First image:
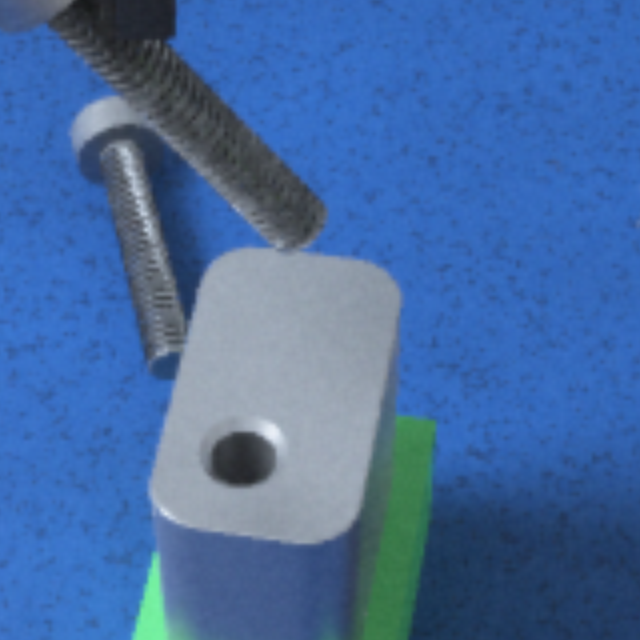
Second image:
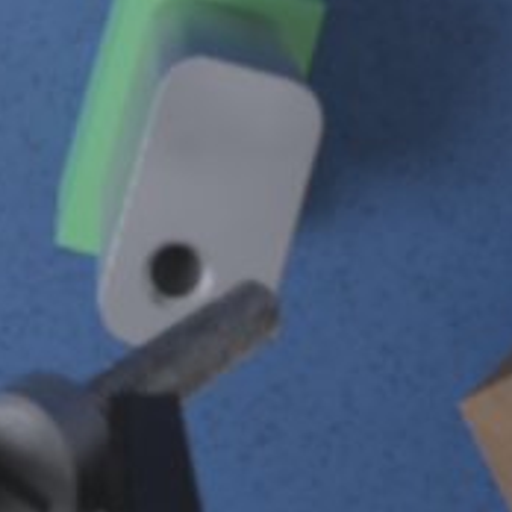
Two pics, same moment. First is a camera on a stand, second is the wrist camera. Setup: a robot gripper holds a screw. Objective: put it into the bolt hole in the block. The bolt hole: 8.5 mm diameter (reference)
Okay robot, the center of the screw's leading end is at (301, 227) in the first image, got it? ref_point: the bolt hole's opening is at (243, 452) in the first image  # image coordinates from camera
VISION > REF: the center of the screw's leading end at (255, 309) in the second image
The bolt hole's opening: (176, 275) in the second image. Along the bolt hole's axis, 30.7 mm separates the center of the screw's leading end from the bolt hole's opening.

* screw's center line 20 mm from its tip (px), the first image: (198, 125)
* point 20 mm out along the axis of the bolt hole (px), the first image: (239, 353)
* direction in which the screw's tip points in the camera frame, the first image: [0.60, 0.47, 0.65]
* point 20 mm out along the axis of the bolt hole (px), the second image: (186, 340)
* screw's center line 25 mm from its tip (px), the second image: (158, 376)
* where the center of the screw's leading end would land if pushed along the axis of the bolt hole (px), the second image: (231, 213)
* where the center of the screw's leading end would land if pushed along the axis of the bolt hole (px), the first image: (302, 387)
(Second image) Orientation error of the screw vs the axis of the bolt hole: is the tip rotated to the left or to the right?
right
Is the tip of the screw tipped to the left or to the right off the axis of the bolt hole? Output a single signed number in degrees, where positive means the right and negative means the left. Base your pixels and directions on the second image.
32
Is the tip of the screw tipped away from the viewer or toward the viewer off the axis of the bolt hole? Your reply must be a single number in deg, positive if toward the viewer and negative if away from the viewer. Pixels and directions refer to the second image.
-14
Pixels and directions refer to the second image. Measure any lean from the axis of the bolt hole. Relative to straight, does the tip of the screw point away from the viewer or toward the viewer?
away
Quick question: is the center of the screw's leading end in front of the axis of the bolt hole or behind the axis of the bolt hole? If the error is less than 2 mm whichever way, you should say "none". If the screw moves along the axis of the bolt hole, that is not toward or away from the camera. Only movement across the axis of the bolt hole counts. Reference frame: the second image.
in front
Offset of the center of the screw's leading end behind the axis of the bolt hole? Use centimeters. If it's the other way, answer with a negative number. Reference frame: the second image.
-0.7
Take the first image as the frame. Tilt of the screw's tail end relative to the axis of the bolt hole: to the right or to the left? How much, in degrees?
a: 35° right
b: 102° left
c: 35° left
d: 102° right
c
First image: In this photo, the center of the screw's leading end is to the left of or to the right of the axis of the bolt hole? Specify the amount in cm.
0.8 cm right
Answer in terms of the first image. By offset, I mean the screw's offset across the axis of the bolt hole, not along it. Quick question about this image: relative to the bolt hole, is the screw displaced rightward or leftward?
It's displaced rightward.
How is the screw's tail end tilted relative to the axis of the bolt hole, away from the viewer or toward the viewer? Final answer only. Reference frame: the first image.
away
